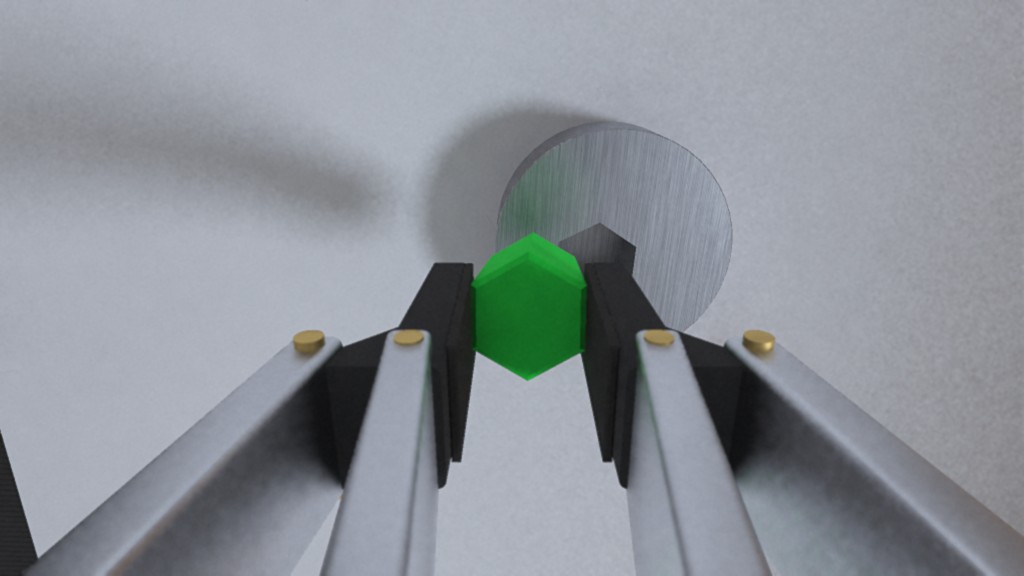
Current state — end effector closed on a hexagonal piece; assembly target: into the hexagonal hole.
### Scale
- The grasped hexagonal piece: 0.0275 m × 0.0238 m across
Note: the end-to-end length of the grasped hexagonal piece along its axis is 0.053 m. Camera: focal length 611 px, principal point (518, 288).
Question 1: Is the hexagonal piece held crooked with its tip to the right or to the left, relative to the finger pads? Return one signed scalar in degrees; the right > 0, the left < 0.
2
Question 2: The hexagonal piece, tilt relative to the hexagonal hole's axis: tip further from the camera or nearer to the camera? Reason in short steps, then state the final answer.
If it were straight, the hexagonal piece would be seen about 19° from end-on
It's seen about 9° from end-on
Its back end leans 19 - 9 = 10° nearer to the camera, so its tip points further from the camera
Answer: Further
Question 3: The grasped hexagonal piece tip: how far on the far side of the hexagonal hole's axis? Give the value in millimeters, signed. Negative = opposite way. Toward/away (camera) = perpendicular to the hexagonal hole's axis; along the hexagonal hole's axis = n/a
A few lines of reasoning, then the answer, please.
Tip at (532, 279), hexagonal hole at (595, 266)
Gap along the axis ≈ 29.7 mm
Pushed straight in, it lands at (530, 250)
Its miss has a component of 30.4 px nearer to the camera
Scale that way ≈ 2.83 px/mm
Offset = 30.4 / 2.83 = 10.7 mm
Answer: -10.7
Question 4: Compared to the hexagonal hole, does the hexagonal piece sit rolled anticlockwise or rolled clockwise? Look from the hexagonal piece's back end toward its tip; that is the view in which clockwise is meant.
Anticlockwise
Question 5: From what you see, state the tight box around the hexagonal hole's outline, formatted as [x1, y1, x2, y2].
[554, 224, 635, 305]
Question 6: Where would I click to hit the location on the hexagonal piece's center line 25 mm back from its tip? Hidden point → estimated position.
(531, 294)
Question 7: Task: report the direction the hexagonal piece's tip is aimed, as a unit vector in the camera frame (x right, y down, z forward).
[0.04, -0.17, 0.99]
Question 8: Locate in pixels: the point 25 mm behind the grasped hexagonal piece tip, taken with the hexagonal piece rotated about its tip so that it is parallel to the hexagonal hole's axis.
(535, 311)
